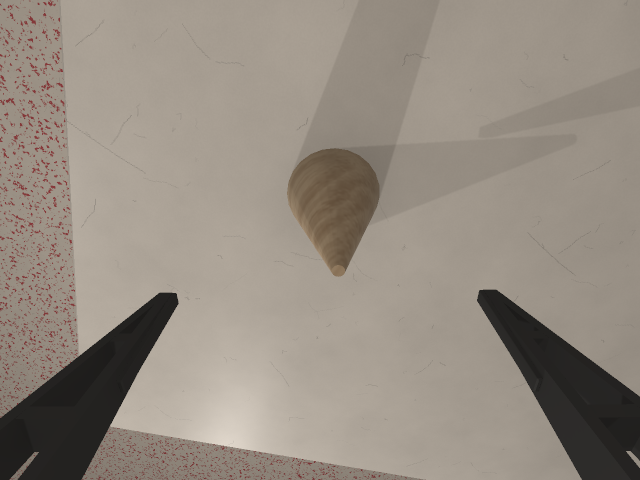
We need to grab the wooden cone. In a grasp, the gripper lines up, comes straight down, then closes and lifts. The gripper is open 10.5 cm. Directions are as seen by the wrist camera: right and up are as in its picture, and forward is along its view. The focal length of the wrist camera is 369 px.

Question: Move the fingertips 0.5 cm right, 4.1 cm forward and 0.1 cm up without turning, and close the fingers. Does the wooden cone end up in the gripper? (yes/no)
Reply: no
